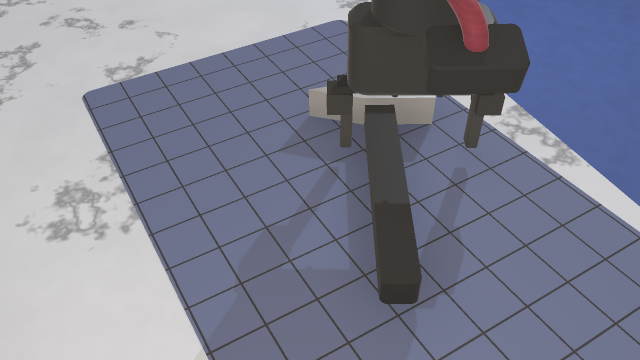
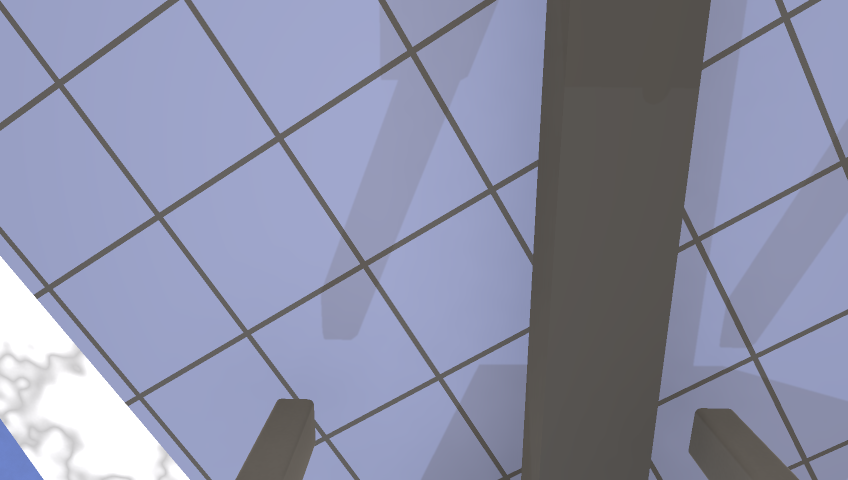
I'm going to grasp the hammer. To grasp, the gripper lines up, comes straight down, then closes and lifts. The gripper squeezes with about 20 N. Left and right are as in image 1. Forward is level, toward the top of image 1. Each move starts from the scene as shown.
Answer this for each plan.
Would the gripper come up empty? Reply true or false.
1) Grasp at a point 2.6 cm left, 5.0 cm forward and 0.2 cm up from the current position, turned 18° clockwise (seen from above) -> true
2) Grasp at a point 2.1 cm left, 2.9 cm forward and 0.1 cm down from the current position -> false
